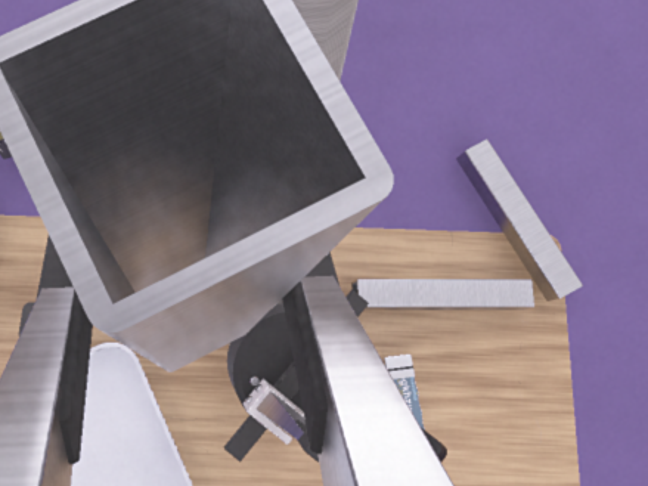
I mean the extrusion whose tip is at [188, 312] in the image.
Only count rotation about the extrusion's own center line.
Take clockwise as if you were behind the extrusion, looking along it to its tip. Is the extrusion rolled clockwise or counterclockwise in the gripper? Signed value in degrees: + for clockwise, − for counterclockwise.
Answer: -24
